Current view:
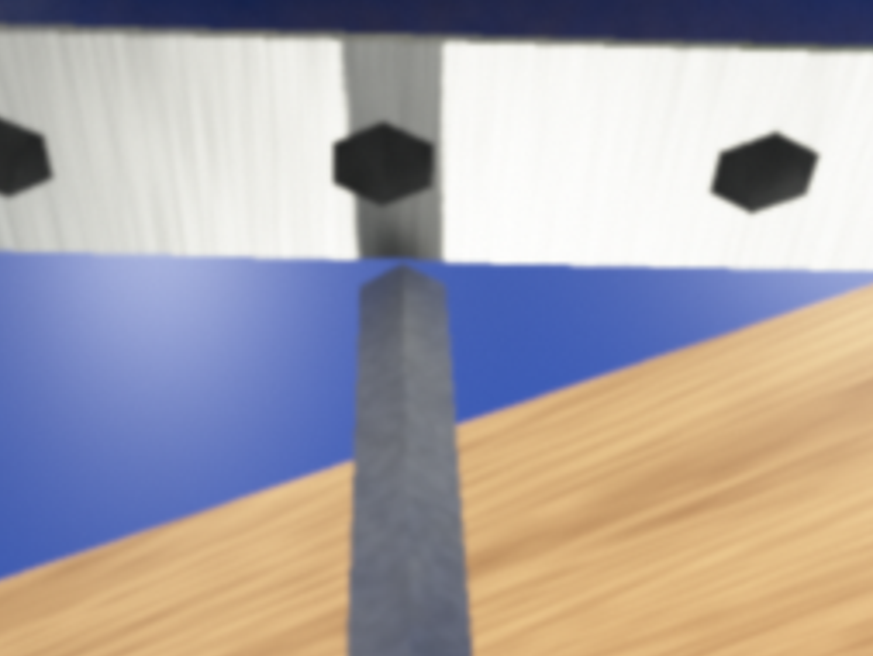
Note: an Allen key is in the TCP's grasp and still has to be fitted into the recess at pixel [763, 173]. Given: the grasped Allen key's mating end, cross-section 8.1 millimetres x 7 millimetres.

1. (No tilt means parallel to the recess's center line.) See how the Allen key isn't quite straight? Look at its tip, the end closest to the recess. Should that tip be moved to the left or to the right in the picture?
Right
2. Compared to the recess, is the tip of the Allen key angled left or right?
Left.
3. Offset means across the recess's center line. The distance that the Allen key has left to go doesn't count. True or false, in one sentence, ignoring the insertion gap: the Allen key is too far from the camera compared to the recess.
True, it is too far from the camera.
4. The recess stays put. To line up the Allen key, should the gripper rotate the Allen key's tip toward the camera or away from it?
Rotate the tip 19° toward the camera.
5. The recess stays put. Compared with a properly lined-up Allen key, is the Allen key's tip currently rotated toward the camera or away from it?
The tip is rotated 19° away from the camera.
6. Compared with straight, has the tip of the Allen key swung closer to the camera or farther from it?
farther
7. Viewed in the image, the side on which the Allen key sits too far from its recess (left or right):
Left
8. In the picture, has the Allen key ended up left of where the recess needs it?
Yes
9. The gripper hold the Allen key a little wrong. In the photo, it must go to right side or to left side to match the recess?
Right side
